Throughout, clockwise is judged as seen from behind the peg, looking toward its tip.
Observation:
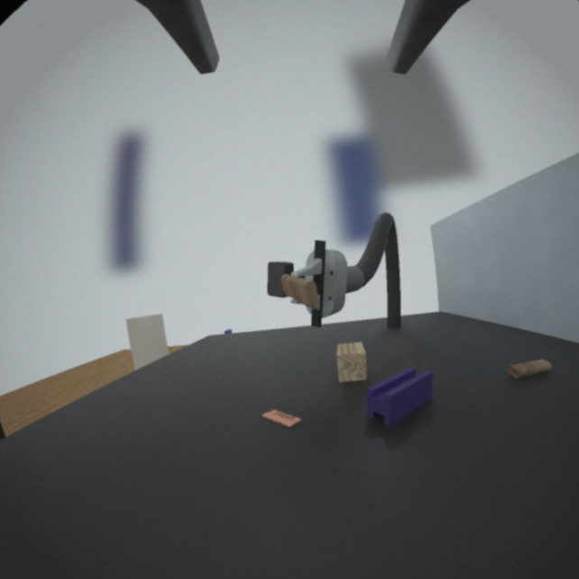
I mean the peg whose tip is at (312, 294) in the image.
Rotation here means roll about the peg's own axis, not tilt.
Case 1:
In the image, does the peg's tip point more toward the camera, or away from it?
Toward
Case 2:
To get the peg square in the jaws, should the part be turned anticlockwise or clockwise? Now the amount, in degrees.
Anticlockwise, 17°
